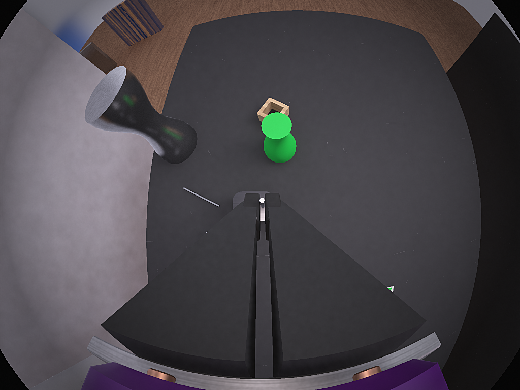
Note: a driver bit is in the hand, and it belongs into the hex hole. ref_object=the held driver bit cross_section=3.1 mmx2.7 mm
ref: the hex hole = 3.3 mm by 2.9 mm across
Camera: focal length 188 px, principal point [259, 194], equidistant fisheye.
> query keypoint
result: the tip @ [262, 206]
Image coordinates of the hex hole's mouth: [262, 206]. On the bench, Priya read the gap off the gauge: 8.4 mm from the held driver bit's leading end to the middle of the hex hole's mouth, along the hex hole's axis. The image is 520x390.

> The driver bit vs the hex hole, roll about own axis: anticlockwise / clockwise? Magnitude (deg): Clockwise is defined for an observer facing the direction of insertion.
Can't tell exactly from this view: somewhere between 32 degrees clockwise and 32 degrees anticlockwise. I'd look again from closer, or from another side.
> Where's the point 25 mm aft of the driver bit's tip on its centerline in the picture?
[262, 204]
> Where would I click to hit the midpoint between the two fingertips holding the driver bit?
[262, 202]
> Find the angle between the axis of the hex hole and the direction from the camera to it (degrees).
3
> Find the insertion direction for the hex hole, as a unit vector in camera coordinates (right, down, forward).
[0.02, 0.13, 0.99]
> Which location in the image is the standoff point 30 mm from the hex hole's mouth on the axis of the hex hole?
[262, 204]
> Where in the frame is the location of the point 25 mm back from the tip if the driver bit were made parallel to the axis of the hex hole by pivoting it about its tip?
[262, 204]
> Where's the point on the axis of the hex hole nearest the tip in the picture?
[262, 206]
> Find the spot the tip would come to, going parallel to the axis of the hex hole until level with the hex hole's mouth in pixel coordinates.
[262, 206]
